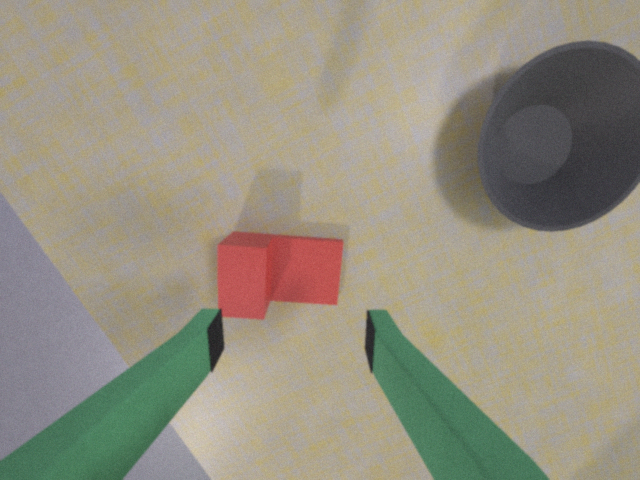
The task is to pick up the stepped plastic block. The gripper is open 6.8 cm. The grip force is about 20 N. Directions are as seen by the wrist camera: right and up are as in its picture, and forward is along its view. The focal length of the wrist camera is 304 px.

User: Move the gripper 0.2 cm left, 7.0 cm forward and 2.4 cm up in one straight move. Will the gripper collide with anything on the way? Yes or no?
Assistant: Yes

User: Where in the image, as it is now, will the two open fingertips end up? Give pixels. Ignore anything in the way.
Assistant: (252, 265) and (348, 266)

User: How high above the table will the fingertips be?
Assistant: 2.2 cm

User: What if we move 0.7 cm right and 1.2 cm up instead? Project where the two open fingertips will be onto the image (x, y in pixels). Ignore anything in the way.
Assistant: (238, 304) and (381, 305)

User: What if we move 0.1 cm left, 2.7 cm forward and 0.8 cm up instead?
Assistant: (237, 300) and (357, 301)
